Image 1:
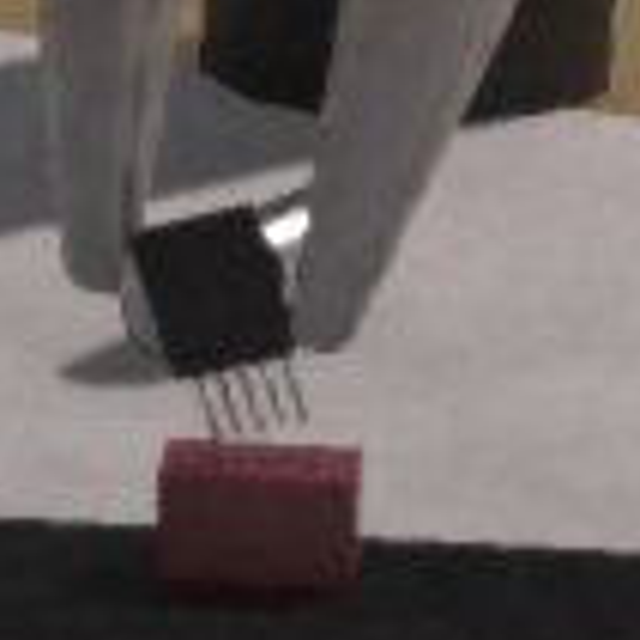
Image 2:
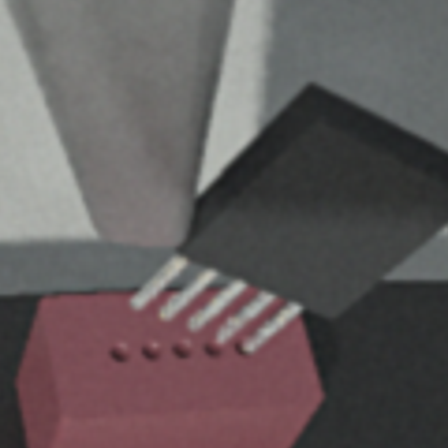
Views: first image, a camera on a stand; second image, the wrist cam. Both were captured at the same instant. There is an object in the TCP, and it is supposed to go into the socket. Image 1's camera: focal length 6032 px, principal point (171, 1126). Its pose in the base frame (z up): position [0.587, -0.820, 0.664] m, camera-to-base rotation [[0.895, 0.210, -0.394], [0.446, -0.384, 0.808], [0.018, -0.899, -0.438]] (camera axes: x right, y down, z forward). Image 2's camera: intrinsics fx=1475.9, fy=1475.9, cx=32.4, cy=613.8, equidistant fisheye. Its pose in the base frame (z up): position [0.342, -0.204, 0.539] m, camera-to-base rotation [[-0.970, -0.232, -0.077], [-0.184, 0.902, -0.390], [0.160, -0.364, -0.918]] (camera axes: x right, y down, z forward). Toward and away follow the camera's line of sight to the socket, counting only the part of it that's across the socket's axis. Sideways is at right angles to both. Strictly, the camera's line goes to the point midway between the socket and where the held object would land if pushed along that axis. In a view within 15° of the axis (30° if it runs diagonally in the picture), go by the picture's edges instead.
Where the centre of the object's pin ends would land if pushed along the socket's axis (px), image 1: (260, 460)
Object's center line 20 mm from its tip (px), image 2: (361, 173)
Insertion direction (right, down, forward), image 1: [-0.02, 0.90, 0.44]
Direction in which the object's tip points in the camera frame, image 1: [0.32, 0.87, 0.38]
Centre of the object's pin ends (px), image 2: (193, 326)
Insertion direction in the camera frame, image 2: [-0.16, 0.36, 0.92]
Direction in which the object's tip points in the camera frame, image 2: [-0.48, 0.38, 0.79]
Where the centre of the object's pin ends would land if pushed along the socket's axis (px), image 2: (182, 349)

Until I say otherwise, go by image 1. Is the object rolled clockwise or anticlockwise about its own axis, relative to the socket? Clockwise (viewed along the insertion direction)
Clockwise
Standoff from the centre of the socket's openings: 3.4 mm
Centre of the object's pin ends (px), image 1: (261, 430)
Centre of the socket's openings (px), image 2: (182, 349)
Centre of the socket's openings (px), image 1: (260, 460)

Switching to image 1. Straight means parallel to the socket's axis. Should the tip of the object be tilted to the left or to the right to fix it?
The tip should be tilted to the left.

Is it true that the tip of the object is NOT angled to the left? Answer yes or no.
yes

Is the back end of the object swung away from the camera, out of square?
Yes

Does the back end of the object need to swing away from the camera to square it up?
No
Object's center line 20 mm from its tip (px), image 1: (201, 255)
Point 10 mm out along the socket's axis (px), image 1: (262, 370)

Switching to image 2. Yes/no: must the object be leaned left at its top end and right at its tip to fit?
yes

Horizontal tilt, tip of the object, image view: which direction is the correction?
Right
